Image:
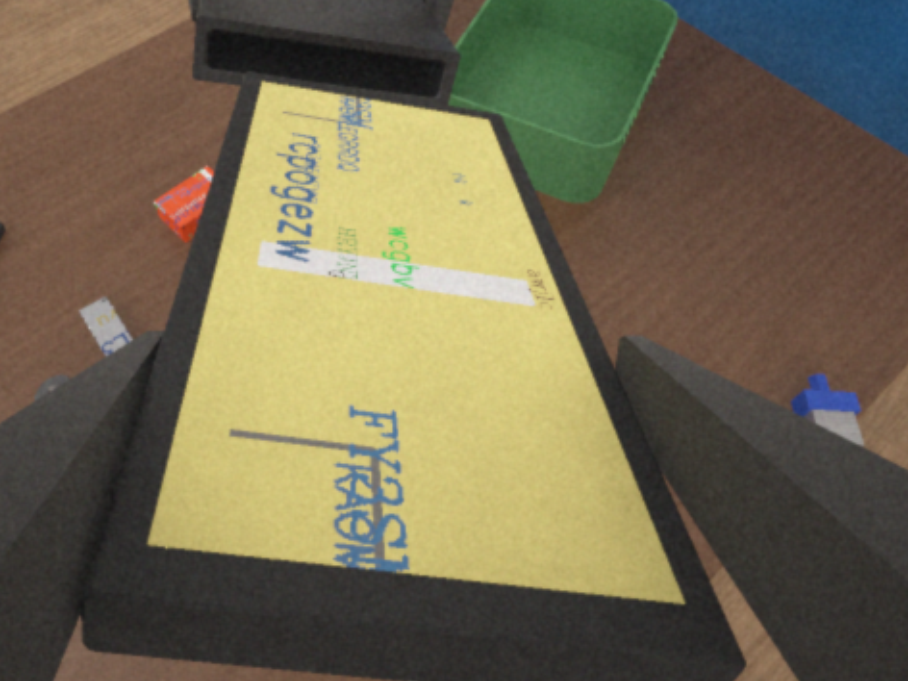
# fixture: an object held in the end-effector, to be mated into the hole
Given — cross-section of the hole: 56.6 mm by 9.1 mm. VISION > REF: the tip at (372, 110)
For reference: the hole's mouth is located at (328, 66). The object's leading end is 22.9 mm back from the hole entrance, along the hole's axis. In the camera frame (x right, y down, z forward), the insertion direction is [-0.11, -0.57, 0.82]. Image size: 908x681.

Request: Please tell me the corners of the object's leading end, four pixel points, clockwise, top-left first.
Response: (244, 69), (503, 114), (492, 149), (240, 107)
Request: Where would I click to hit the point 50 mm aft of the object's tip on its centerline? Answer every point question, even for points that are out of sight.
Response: (382, 230)
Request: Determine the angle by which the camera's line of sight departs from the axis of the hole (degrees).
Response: 20.7°
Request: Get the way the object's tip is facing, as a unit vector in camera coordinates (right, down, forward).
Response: [0.00, -0.55, 0.83]
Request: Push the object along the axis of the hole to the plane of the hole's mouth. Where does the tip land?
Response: (358, 72)
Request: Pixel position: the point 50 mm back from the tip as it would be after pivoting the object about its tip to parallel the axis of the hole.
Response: (415, 235)
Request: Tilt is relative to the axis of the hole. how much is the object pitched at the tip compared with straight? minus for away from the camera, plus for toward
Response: -3.0°
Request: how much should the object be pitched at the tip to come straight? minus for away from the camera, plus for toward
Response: +3.0°
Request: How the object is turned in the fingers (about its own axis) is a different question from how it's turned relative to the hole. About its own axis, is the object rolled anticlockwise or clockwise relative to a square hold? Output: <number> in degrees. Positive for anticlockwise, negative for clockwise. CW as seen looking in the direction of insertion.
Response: -9.3
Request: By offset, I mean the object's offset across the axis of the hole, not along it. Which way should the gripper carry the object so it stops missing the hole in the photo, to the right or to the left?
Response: It should carry it to the left.
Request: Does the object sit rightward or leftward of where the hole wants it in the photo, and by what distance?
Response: Rightward, 6.6 mm
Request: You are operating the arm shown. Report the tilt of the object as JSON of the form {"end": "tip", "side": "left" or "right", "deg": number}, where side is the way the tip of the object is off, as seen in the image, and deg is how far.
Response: {"end": "tip", "side": "right", "deg": 5.6}
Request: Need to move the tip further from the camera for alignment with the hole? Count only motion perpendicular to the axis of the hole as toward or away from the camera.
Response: no
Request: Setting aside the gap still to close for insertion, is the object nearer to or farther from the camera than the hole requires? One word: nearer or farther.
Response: farther
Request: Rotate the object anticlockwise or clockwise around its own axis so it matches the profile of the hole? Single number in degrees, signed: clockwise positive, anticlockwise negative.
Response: 0.0
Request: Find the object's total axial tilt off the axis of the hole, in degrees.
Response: 6.3°
